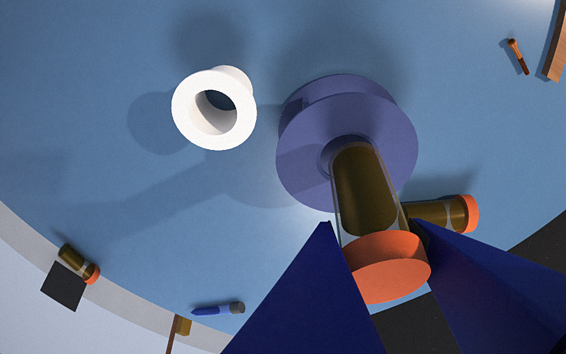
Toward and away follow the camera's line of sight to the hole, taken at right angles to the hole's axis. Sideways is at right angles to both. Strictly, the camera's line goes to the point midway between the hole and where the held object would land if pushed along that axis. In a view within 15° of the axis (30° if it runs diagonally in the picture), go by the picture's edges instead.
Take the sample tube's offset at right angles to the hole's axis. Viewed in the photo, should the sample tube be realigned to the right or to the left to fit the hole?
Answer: Left
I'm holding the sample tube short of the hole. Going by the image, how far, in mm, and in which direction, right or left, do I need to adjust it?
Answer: 2.7 mm, left
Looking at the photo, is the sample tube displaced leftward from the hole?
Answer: No
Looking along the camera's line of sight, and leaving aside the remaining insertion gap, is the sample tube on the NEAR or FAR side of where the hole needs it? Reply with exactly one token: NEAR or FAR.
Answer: NEAR
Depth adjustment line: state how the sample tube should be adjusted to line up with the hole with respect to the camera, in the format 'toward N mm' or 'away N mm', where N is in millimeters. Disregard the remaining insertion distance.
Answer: away 4.6 mm
